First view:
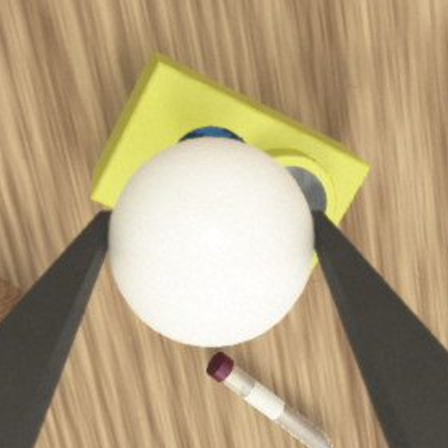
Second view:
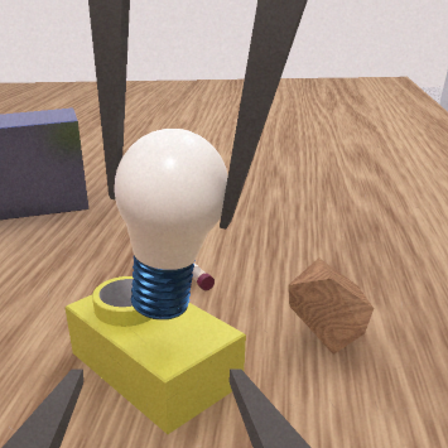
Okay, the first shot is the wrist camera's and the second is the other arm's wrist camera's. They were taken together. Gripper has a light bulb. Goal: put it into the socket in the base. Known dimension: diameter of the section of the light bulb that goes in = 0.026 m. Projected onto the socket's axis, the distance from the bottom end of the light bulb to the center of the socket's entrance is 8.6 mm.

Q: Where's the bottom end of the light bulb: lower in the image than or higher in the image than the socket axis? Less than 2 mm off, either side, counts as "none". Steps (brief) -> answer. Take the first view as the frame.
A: Leading end at (211, 167), socket at (286, 205)
Gap along the axis ≈ 8.6 mm
Pushed straight in, it lands at (207, 159)
Its miss has a component of 50.7 px up in the image
Scale that way ≈ 3.08 px/mm
Offset = 50.7 / 3.08 = 16.5 mm
=> higher

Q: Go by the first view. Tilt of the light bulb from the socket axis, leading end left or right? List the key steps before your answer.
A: Leading end at (211, 167)
50 mm back along its center line: (211, 232)
If it were straight, that would be at (244, 234)
The difference has a component of 33.1 px left
At about 4.56 px/mm, that's 33.1 / 4.56 = 7.3 mm
Its back end leans asin(7.3 / 50) = 8° that way, so its leading end points right
=> right

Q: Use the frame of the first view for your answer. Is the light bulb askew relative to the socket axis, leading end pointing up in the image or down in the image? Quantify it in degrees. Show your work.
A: Leading end at (211, 167)
50 mm back along its center line: (211, 232)
If it were straight, that would be at (244, 234)
The difference has a component of 3.4 px up in the image
At about 4.31 px/mm, that's 3.4 / 4.31 = 0.8 mm
Its back end leans asin(0.8 / 50) = 1° that way, so its leading end points down in the image
=> down, 1 degree

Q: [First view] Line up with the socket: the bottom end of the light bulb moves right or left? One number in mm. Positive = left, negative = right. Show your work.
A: Leading end at (211, 167), socket at (286, 205)
Gap along the axis ≈ 8.6 mm
Pushed straight in, it lands at (207, 159)
Its miss has a component of 79.9 px left
Scale that way ≈ 3.18 px/mm
Offset = 79.9 / 3.18 = 25.1 mm
=> -25.1

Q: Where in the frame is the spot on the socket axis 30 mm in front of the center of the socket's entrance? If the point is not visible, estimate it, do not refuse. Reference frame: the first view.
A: (314, 244)

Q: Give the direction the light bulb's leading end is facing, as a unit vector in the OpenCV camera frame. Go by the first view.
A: [0.00, -0.22, 0.98]

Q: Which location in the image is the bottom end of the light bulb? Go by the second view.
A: (159, 303)

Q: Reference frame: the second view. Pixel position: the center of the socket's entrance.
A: (126, 292)

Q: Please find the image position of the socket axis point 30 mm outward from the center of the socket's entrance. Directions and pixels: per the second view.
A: (120, 236)

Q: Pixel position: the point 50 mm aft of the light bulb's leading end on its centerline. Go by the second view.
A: (170, 197)

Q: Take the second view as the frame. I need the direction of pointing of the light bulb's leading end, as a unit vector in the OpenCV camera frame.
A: [-0.08, 0.80, 0.59]

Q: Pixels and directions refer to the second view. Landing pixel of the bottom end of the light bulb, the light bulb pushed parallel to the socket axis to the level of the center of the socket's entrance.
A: (160, 319)

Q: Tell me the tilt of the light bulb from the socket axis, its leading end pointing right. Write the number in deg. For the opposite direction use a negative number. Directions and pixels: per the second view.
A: -7

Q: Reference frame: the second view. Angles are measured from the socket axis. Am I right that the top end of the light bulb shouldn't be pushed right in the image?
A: Yes
